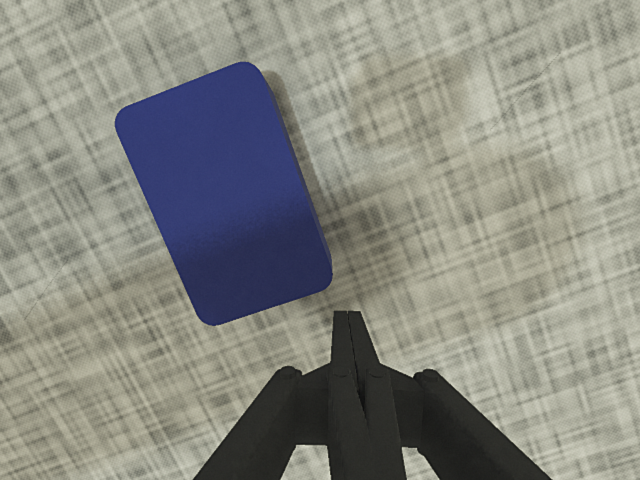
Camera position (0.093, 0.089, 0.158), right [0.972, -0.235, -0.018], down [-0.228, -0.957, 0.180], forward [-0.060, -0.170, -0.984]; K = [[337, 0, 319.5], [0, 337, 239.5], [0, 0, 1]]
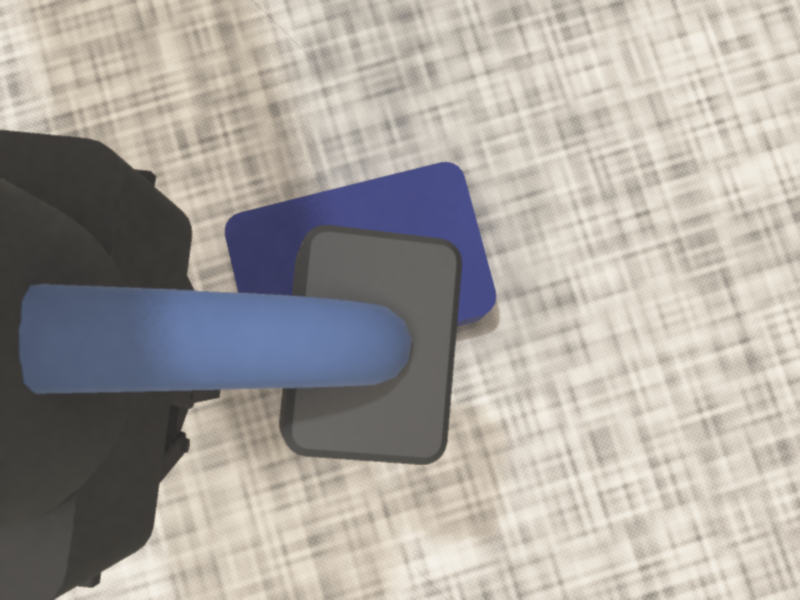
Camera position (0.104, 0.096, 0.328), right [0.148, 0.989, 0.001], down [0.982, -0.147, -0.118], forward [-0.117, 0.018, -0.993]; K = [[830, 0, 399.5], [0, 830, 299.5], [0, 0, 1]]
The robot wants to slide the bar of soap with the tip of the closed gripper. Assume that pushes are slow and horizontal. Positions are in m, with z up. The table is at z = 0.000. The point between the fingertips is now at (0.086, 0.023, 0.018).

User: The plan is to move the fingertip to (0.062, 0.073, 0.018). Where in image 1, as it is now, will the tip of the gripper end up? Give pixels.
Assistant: (264, 233)

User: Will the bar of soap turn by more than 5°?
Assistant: No

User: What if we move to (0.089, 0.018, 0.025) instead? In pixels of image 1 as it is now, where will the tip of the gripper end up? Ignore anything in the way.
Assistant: (355, 346)

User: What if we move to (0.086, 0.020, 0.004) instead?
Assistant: (345, 320)

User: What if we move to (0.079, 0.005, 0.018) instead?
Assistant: (339, 369)

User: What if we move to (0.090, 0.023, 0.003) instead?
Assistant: (351, 314)
